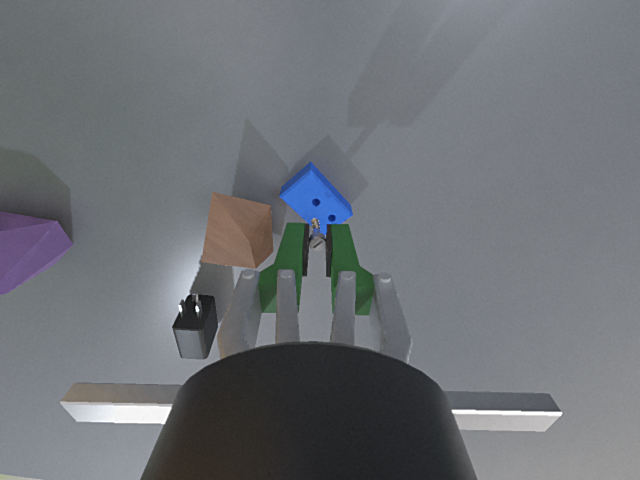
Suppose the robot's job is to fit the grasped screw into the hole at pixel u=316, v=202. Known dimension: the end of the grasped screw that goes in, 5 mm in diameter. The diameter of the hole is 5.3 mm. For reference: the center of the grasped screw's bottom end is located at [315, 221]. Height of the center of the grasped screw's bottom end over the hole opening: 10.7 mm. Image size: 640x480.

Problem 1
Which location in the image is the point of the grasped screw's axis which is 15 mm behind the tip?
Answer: [316, 234]
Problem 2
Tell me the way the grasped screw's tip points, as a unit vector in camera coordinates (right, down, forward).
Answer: [-0.08, -0.56, 0.82]
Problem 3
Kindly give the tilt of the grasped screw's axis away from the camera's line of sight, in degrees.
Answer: 30.6 degrees
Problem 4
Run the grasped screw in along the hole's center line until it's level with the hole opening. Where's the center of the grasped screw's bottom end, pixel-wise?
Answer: [314, 212]
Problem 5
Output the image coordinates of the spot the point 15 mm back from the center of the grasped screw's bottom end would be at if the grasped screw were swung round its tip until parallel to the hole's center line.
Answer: [315, 235]
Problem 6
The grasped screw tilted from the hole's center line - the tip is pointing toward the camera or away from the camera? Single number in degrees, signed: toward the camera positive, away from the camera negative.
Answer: -1.5
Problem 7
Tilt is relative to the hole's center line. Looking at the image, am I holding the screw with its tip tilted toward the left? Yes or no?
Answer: Yes
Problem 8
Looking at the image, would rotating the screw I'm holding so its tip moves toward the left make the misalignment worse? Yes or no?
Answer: Yes
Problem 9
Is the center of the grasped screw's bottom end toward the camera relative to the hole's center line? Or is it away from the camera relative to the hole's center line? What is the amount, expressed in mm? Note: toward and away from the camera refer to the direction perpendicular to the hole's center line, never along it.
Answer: Away, 7.1 mm
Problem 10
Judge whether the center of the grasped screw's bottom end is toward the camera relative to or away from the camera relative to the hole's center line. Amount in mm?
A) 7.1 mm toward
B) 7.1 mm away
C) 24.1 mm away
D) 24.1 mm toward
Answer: B
